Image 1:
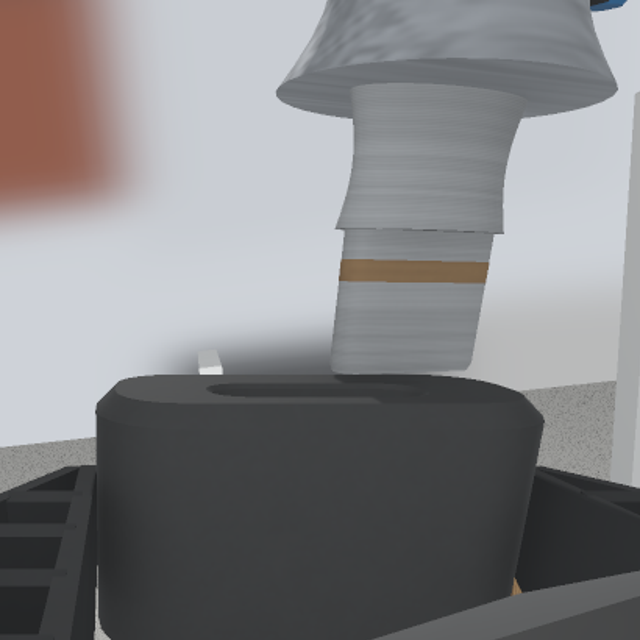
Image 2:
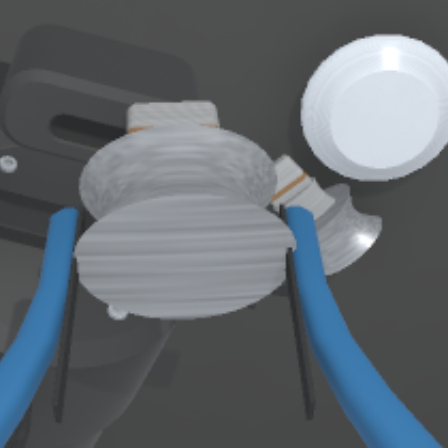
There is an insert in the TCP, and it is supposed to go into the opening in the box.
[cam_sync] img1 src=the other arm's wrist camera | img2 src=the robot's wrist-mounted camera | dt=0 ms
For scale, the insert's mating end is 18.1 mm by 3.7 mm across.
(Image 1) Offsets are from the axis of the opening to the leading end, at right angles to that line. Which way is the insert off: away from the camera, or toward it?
away
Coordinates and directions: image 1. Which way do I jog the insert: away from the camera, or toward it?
toward
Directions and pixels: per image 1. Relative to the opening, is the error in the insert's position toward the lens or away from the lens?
Away from the lens
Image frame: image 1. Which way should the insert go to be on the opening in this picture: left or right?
left
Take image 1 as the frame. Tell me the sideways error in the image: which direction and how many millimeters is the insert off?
Right, 8.2 mm
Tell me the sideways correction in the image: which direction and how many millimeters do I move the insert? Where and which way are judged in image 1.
Left, 8.2 mm
